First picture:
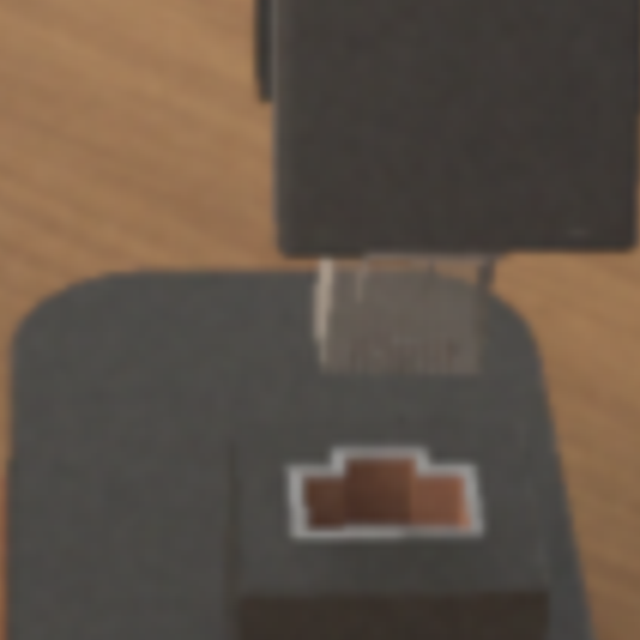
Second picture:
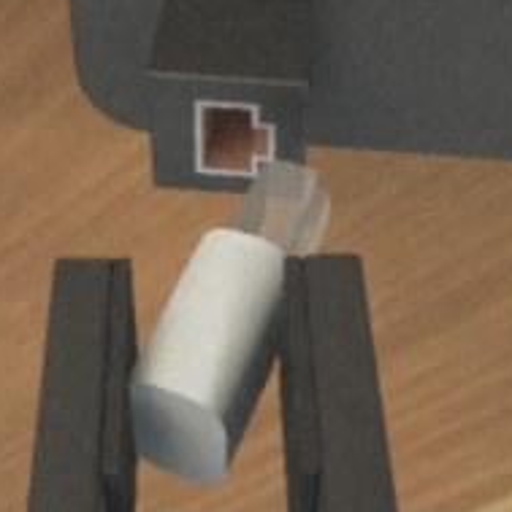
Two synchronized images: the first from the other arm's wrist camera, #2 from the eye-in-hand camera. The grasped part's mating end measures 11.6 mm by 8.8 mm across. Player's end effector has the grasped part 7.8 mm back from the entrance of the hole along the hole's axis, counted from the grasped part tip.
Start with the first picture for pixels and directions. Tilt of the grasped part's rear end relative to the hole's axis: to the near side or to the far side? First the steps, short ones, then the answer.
If it were straight, the grasped part would be seen about 57° from end-on
It's seen about 42° from end-on
Its rear end leans 57 - 42 = 15° to the near side, so its tip points to the far side
So: near side
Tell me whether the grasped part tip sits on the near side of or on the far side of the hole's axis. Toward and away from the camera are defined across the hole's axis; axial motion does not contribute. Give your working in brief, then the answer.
The first picture: tip at (396, 341), hole at (385, 501)
The second picture: tip at (290, 192), hole at (226, 139)
Let g be the gap along the axis, d the offset away from the first picture's camera, and s the offset to the right in the first picture
s ≈ 0.3 mm
In the first picture it looks 11.8 mm out along the axis: 0.81 g + 0.58 d = 11.8
In the second picture it looks 9.3 mm across the axis (right is positive): 1.0 d + 0.01 s = 9.3
Solving: g = 7.9 mm, d = 9.3 mm
So: far side
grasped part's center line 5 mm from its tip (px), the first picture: (403, 295)
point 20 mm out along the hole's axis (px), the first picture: (395, 268)
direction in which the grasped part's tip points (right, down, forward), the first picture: [-0.13, 0.67, 0.73]
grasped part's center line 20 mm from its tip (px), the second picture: (235, 307)
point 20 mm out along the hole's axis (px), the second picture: (209, 249)
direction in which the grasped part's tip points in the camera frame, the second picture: [0.40, -0.61, 0.68]
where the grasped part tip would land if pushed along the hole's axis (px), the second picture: (294, 151)
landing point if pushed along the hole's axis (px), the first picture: (392, 429)
